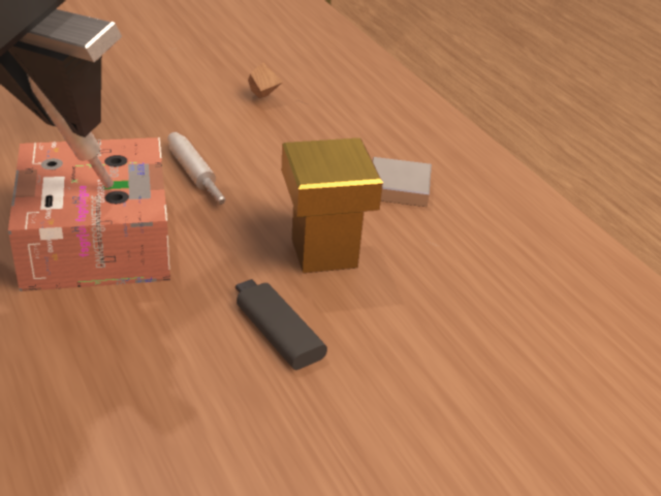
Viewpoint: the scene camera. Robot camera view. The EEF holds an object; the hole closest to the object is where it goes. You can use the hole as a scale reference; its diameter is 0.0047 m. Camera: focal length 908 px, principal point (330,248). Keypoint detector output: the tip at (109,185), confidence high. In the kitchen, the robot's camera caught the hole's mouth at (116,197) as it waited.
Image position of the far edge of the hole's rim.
(116,194)

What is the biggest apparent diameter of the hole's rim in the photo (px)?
12 px

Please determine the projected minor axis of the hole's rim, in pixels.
7 px

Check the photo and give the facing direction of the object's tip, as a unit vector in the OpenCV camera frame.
[0.27, 0.65, 0.71]

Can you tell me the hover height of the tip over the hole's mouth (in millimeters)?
2.6 mm

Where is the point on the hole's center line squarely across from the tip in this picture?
(116,191)

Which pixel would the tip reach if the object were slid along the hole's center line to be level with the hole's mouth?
(110,190)

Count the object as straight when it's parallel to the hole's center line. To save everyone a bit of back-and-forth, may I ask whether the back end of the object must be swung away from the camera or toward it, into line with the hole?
Away

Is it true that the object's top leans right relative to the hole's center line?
no

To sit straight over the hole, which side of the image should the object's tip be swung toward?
Left

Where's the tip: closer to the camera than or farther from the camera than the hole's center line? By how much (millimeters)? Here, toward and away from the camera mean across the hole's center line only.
farther, 5.0 mm

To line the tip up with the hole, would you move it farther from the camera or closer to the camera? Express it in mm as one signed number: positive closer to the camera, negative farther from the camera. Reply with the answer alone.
5.0
